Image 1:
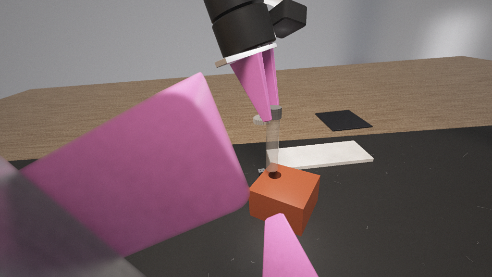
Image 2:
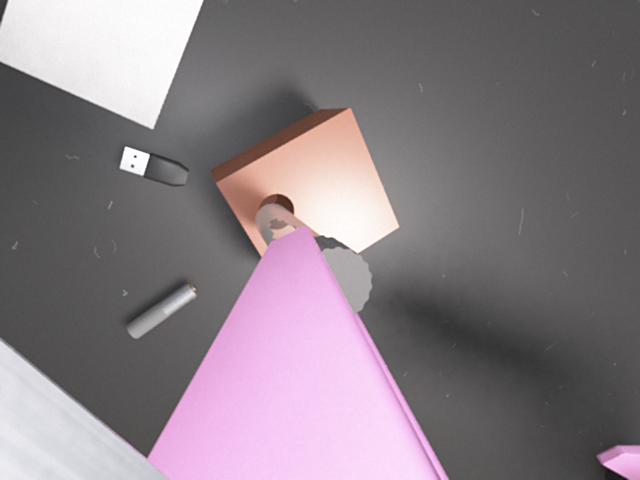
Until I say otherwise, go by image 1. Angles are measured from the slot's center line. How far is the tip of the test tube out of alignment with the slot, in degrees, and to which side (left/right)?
2 degrees, left
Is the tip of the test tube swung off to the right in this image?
No.
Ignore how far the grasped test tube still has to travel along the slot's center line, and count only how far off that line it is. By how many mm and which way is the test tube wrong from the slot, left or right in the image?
4.3 mm left
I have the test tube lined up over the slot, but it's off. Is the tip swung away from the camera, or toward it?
Toward the camera.
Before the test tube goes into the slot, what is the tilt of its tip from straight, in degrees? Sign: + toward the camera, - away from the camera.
+4°
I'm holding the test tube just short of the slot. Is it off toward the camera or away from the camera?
It's off away from the camera.
